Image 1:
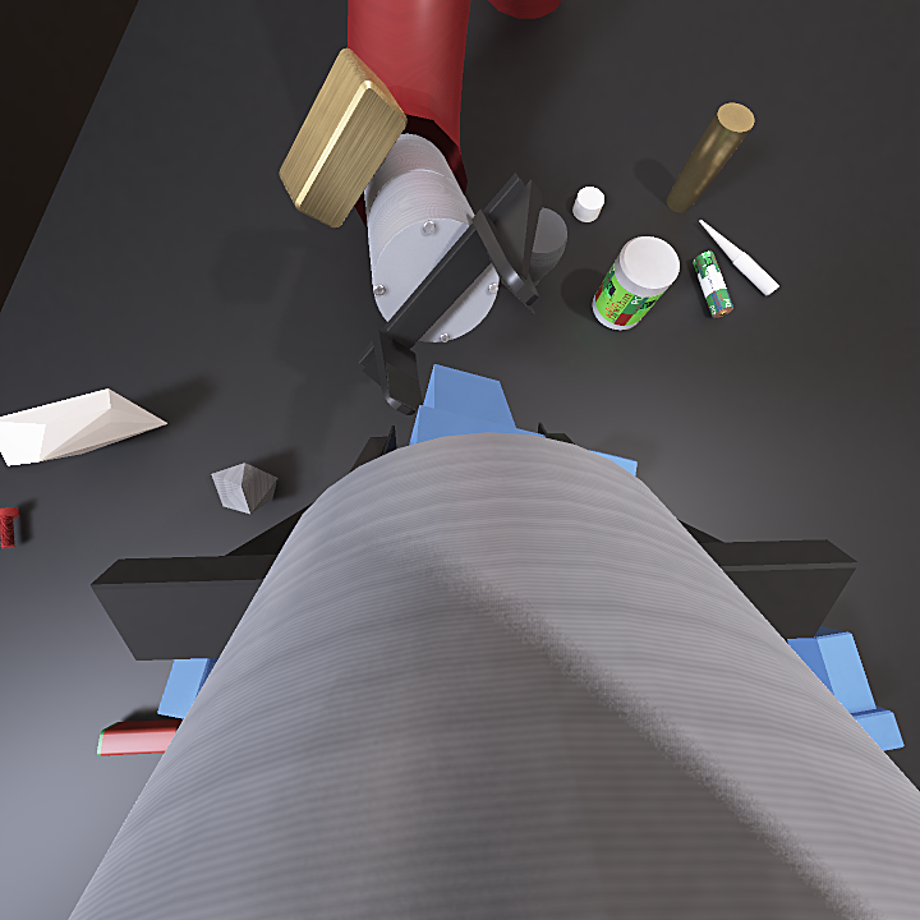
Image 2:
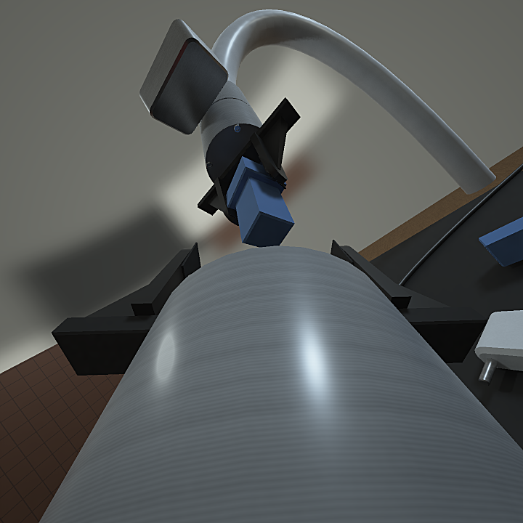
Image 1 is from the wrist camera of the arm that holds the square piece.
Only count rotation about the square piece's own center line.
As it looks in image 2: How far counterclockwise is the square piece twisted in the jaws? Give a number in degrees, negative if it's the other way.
17
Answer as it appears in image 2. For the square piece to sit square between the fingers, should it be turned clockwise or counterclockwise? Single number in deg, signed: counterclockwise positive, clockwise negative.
-17
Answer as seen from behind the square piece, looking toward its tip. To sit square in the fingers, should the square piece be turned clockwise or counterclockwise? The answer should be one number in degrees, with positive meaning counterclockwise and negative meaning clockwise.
17
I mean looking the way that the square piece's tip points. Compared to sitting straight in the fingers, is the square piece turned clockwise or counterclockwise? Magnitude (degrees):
17 deg clockwise
